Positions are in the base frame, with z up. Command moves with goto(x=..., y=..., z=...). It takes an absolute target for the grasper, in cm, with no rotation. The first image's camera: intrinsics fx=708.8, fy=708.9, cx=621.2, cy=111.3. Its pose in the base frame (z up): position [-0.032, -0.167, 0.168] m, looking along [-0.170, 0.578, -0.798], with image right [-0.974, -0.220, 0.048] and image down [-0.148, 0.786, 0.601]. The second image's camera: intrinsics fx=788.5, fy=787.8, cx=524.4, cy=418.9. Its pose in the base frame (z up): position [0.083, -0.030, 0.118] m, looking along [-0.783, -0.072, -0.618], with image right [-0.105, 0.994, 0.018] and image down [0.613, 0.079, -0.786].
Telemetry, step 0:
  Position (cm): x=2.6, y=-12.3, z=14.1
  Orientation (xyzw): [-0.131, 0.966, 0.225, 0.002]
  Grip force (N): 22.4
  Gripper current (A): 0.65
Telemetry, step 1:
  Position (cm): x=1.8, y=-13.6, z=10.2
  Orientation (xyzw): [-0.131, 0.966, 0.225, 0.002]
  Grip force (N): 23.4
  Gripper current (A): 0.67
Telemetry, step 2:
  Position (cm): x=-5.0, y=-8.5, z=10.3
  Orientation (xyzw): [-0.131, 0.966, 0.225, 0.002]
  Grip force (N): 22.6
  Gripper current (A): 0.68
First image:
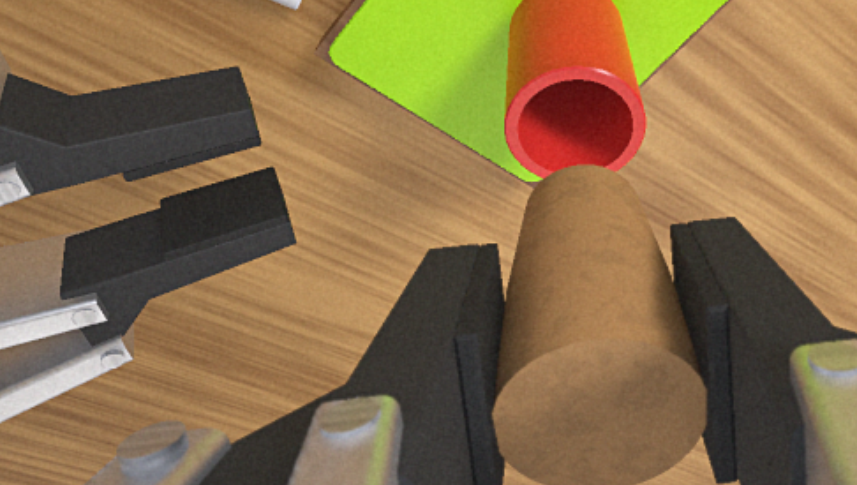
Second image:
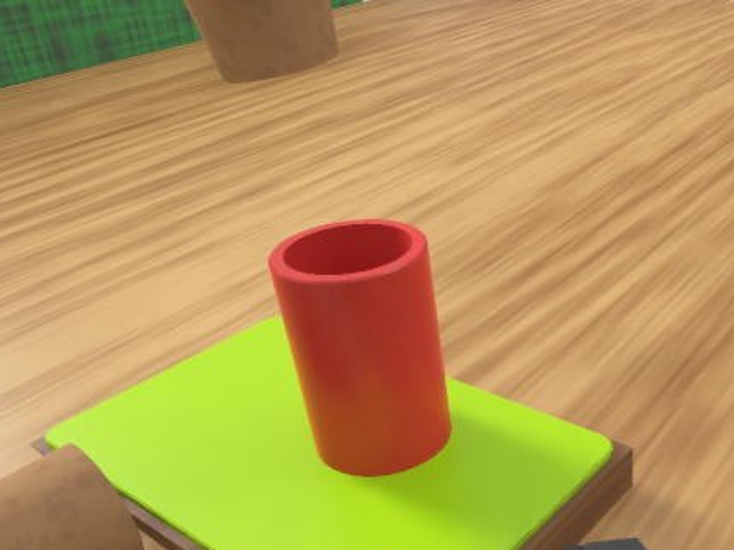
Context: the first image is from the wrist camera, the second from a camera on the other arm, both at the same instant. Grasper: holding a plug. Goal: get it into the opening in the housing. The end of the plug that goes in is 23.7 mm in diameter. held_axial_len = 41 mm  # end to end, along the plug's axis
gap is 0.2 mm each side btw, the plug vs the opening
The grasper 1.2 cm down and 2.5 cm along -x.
goto(x=-7.5, y=-8.5, z=9.1)
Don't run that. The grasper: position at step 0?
x=2.6, y=-12.3, z=14.1
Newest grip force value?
22.6 N
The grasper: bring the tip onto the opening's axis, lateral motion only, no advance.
goto(x=-5.1, y=-8.0, z=10.3)
